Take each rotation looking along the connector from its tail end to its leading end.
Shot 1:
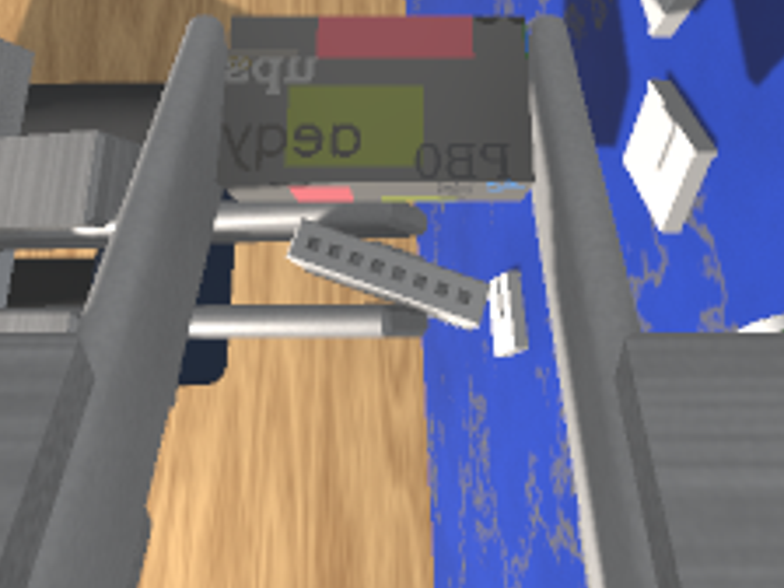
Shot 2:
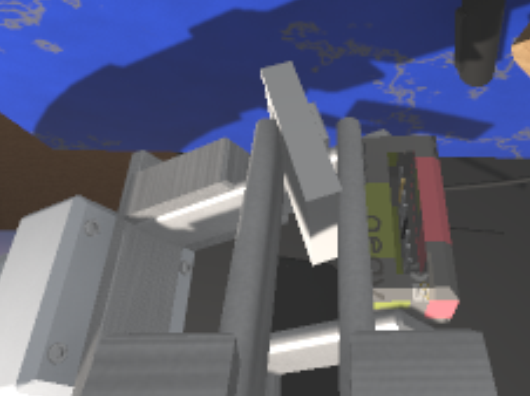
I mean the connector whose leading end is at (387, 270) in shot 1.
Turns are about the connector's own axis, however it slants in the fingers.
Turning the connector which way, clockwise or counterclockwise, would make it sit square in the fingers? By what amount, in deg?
clockwise, 19 degrees
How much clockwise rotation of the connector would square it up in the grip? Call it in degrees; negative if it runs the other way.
19
